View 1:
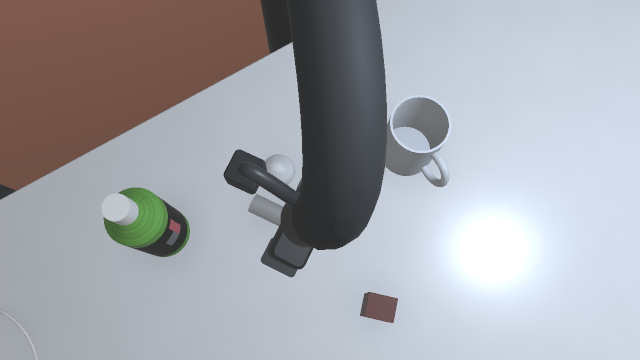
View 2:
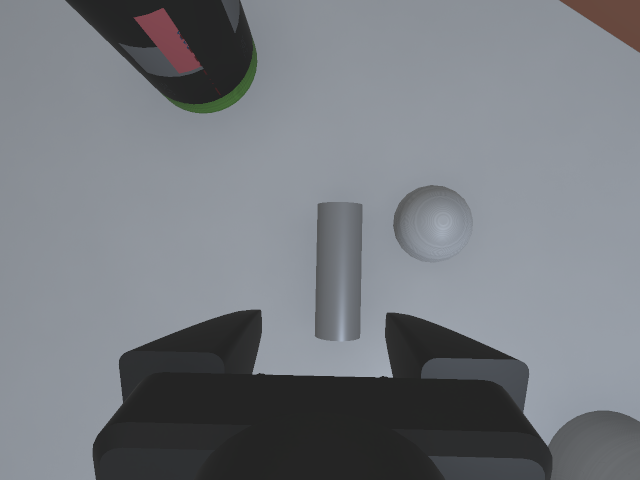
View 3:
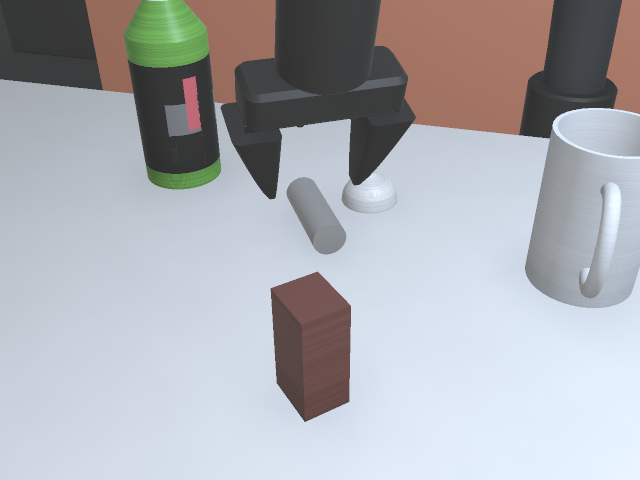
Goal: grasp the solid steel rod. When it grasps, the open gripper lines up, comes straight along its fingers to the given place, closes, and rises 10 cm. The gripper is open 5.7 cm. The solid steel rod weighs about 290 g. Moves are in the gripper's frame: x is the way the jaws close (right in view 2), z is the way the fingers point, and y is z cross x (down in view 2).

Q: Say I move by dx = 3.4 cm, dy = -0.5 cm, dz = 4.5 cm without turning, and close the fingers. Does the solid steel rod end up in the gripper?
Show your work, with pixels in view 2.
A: Open fingertips: [334, 280] and [434, 282]
Their height above the table: 0.8 cm
Way in: a finger hits the solid steel rod at [334, 299].
Answer: No.
